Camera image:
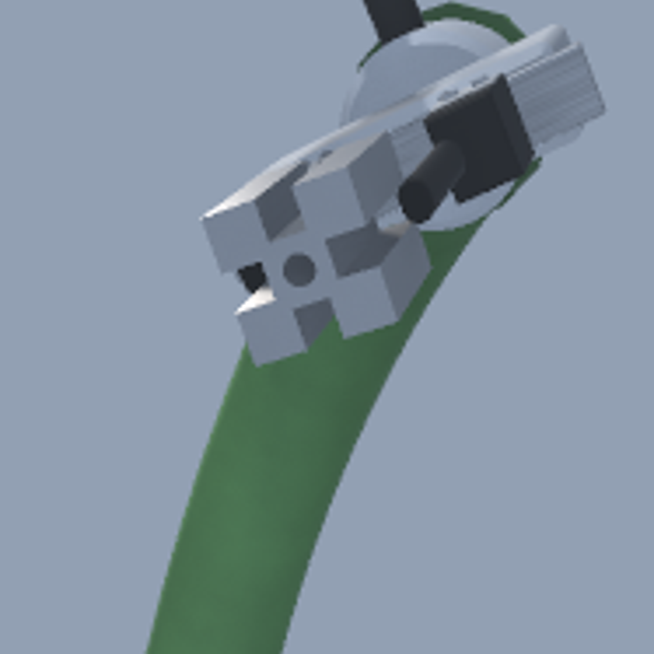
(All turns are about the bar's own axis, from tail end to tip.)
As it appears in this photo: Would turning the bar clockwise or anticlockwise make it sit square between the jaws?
Anticlockwise
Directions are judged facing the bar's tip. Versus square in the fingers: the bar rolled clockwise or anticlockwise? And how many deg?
Clockwise, 6 degrees
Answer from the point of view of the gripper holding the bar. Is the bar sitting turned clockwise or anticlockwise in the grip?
Anticlockwise
